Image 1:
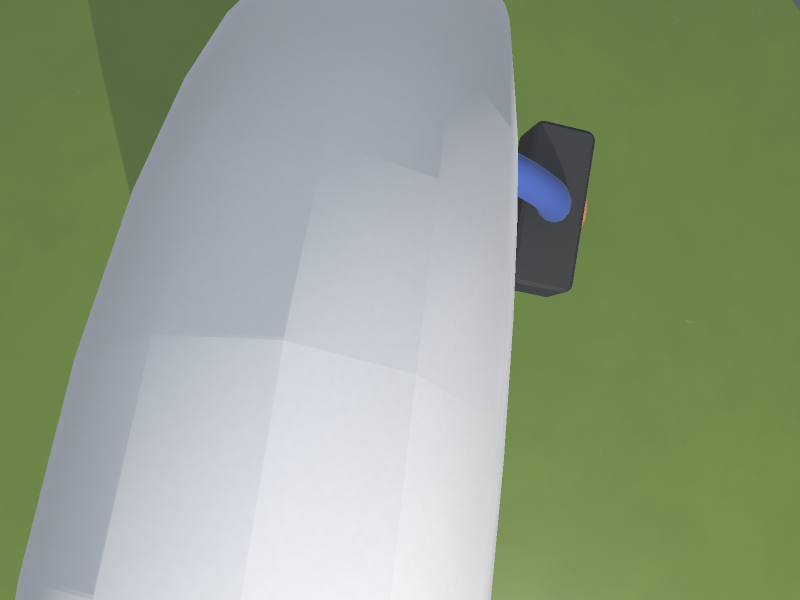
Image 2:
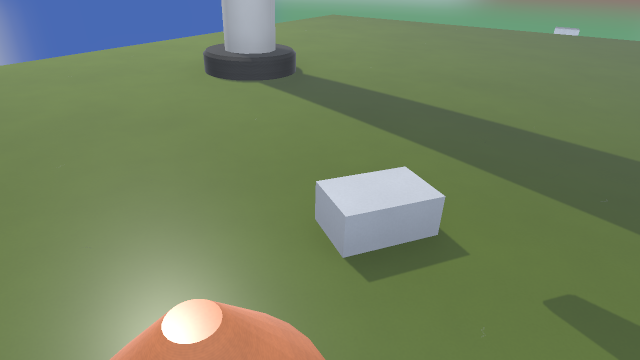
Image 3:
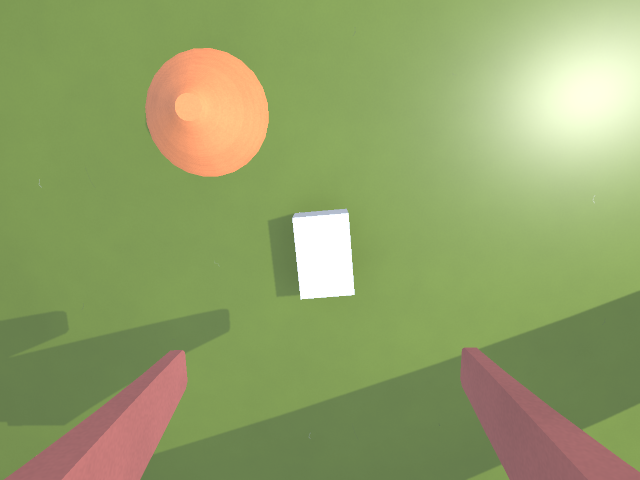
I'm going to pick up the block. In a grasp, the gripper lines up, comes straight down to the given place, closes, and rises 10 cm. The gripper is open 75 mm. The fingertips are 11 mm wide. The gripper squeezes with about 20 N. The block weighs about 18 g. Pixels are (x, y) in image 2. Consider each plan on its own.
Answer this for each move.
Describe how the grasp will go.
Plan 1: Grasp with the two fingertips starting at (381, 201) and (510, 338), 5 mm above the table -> A finger hits the block on the way in.
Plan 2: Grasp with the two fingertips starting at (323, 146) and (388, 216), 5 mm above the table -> A finger hits the block on the way in.
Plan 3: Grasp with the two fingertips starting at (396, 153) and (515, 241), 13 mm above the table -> The fingers miss it, and close on air.
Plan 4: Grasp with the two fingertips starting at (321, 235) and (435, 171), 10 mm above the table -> It's held firmly, and lifts cleanly.
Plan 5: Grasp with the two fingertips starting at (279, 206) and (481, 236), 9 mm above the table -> It slips out as the fingers close.
